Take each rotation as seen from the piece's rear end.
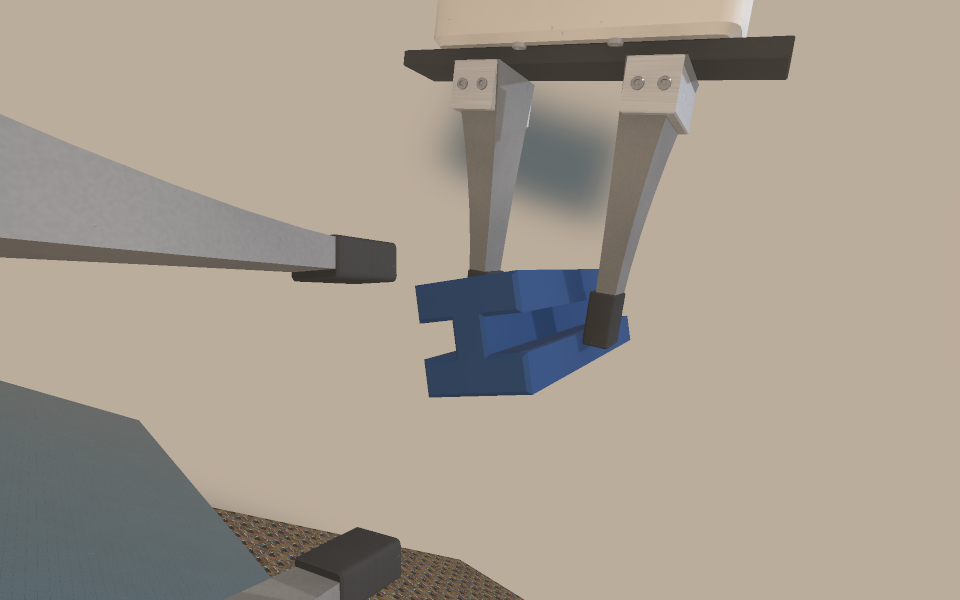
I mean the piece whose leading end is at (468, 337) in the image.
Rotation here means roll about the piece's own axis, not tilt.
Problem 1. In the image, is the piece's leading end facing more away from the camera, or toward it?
toward
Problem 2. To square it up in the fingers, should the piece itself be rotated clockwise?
no
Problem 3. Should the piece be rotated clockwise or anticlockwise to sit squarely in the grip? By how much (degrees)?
anticlockwise, 17 degrees
